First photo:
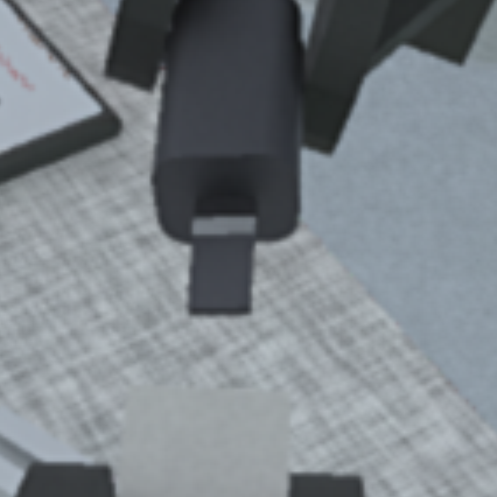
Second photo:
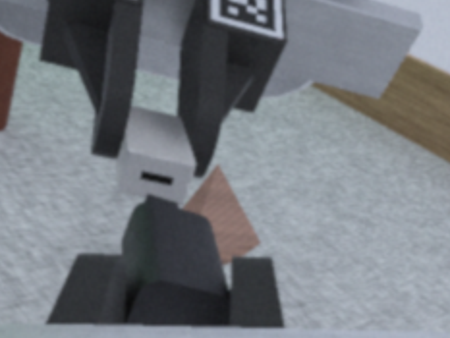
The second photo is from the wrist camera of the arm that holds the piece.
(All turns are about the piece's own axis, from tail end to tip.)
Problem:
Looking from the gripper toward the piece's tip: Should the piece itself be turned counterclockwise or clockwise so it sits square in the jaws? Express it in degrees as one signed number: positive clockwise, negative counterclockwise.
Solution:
-20
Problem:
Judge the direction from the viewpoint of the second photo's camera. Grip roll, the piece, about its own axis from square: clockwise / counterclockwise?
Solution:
clockwise
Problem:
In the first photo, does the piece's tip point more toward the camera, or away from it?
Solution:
toward
